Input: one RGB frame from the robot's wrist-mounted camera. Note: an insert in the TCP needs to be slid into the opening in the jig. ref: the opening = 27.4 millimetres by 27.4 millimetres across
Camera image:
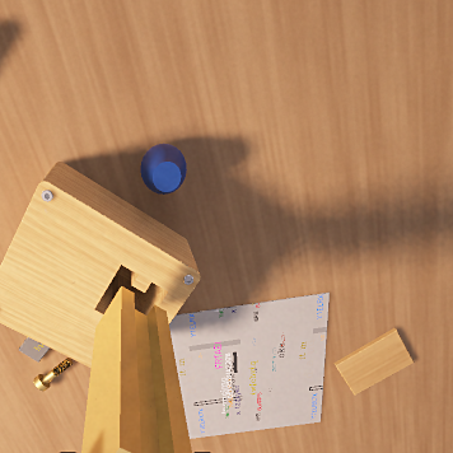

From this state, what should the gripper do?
It's lined up and straight, so slide it straight in.
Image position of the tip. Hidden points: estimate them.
(130, 319)
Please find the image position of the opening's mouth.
(130, 300)
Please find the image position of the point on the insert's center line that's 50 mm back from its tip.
(132, 376)
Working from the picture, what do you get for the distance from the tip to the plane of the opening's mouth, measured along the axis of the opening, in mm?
23.7 mm
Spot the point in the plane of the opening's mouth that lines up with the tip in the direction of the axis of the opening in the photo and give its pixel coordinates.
(130, 299)
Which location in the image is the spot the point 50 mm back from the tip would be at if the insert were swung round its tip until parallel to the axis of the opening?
(132, 376)
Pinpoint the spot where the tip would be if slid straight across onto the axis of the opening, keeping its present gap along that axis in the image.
(131, 320)
